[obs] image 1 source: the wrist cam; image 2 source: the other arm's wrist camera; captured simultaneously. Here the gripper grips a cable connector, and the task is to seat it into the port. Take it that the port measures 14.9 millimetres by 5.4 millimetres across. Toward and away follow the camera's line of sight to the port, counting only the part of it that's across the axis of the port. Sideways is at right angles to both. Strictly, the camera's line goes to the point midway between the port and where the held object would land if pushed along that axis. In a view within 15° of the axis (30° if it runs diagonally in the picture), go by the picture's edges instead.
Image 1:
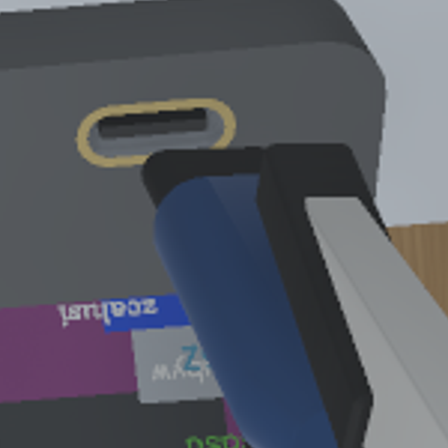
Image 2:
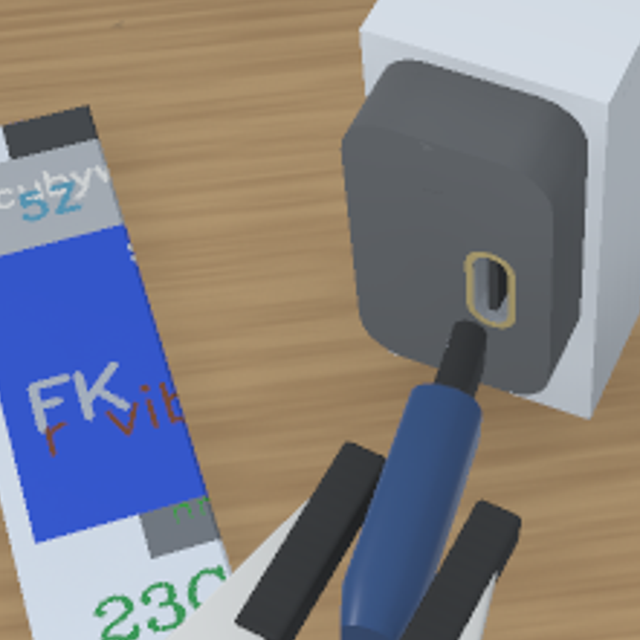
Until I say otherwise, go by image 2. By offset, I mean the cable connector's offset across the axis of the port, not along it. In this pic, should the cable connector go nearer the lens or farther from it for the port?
Nearer
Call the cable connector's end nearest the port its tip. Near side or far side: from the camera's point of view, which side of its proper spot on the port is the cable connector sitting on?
Far side
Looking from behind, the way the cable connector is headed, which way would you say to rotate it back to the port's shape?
Counterclockwise.
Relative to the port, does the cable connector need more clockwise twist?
No.
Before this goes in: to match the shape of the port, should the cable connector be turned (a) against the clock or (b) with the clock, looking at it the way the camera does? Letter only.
a
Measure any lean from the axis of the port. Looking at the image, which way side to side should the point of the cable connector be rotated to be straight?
Right
